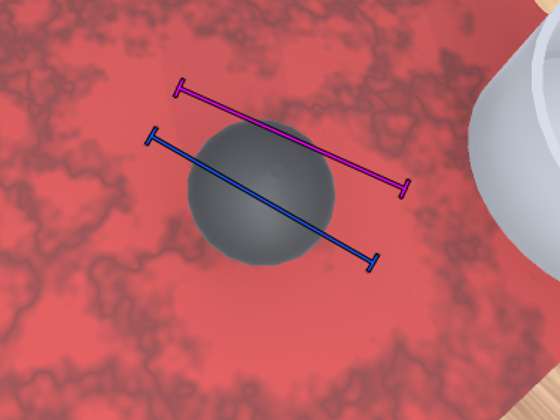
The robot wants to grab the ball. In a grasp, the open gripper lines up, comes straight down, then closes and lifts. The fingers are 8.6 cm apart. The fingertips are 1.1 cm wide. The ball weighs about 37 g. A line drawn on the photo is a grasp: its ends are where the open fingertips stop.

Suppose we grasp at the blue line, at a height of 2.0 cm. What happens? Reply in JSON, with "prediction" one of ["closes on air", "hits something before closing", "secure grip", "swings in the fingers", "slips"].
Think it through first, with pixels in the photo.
Open fingertips: (151, 136) and (372, 262)
Way in: clear.
The fingers overlap it by 2.9 cm from their tips.
Width at the pads: 4.8 cm
Once gripped, the pads press on it head-on.
Weight: about 37 g
Center of mass: (259, 191), 0.1 cm horizontally from the middle of where it's gripped
The pads can hold that.
Answer: {"prediction": "secure grip"}
